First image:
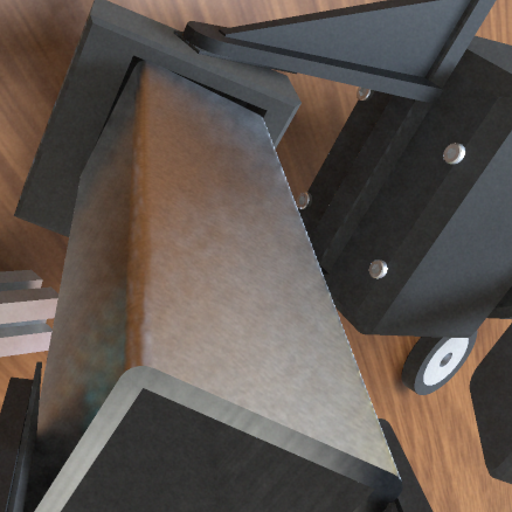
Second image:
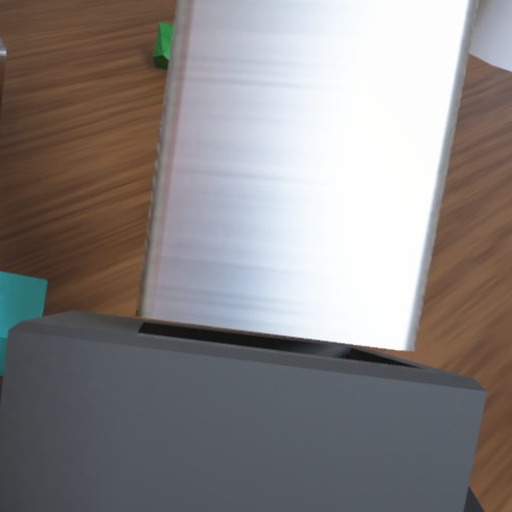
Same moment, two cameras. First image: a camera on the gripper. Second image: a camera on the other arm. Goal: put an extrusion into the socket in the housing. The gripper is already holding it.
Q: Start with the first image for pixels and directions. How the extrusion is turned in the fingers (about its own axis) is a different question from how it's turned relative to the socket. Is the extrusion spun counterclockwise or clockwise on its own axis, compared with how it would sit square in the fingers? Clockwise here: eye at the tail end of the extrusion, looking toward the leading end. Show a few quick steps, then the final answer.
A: Across its leading end, its midline runs from (107, 122) to (230, 181)
Square in the fingers, that would run from (100, 146) to (239, 158)
So it's rolled about 21° clockwise
Answer: Clockwise

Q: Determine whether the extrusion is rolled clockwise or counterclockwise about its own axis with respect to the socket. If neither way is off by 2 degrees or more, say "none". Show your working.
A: Across its leading end, its midline runs from (107, 122) to (230, 181)
Matched to the socket, that would run from (105, 126) to (232, 177)
So it's rolled about 4° clockwise
Answer: Clockwise

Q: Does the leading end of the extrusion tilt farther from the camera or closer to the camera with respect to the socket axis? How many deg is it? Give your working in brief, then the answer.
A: If it were straight, the extrusion would be seen about 19° from end-on
It's seen about 19° from end-on
Its tail end leans 19 - 19 = 0°
Answer: 0 degrees

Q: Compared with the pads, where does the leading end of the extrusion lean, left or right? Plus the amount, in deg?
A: 0 degrees
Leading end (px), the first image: (169, 152)
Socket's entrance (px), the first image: (168, 149)
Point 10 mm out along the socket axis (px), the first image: (169, 166)
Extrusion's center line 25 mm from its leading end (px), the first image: (172, 197)
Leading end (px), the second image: (261, 328)
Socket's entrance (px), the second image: (259, 341)
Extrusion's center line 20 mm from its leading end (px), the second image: (286, 168)
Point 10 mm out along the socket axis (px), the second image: (271, 262)
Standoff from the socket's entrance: 1.7 mm
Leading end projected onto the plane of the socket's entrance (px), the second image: (259, 341)
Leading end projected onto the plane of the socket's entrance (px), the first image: (169, 149)

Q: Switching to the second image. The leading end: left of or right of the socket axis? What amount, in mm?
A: 0.0 mm
